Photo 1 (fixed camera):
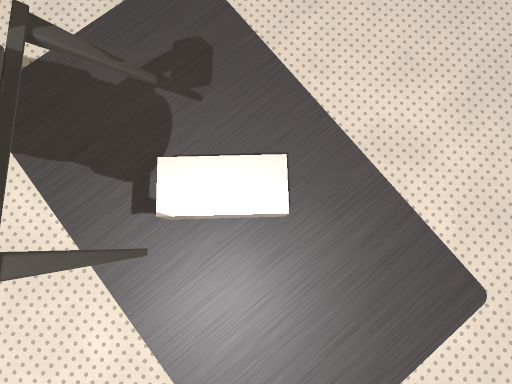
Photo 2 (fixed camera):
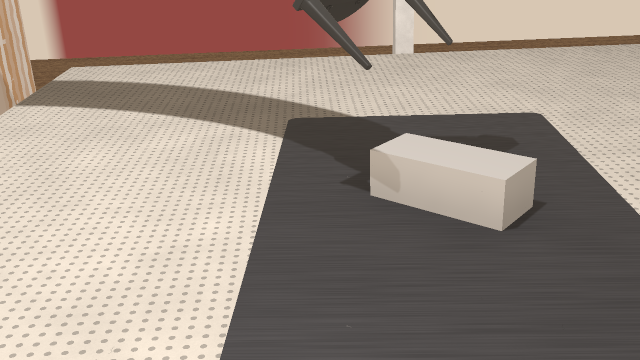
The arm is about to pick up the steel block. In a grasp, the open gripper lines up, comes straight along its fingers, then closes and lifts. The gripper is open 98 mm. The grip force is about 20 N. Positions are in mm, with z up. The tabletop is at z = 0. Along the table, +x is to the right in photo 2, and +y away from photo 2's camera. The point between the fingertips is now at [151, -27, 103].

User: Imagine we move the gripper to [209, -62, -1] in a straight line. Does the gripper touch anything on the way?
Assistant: Yes
